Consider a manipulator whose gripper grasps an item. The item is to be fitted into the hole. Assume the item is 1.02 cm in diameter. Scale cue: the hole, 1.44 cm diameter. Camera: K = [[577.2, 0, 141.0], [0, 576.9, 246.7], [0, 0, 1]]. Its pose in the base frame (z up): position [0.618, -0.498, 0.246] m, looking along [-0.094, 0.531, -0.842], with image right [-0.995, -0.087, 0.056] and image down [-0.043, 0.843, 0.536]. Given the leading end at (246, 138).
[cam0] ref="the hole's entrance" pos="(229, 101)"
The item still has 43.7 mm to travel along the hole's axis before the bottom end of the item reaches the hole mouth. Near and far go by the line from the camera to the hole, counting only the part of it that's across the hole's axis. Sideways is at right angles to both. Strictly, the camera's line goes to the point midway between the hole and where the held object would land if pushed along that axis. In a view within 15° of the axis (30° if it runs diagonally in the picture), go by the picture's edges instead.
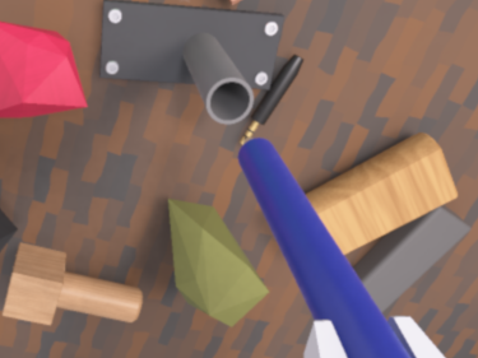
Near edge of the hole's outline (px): (220, 84)
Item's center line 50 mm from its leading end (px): (293, 221)
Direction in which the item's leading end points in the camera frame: [-0.05, -0.53, 0.85]
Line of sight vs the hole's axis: 22°
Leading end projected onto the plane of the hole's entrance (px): (220, 91)

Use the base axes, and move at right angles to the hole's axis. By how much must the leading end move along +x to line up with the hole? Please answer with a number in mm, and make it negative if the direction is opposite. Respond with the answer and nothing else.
-4

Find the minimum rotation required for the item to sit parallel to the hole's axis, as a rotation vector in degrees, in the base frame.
[-1, 0, 0]

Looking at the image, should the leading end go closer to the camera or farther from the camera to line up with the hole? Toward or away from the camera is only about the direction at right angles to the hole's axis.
Farther

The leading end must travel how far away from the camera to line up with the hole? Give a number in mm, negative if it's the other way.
5

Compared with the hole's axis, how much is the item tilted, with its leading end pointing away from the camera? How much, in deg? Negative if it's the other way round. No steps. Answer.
1

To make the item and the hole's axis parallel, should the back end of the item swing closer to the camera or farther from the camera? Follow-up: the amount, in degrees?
Farther, 1°

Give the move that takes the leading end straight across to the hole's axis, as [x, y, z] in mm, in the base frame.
[-3.9, 3.3, 0.0]

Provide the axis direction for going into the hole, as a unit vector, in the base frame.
[0.00, 0.00, -1.00]
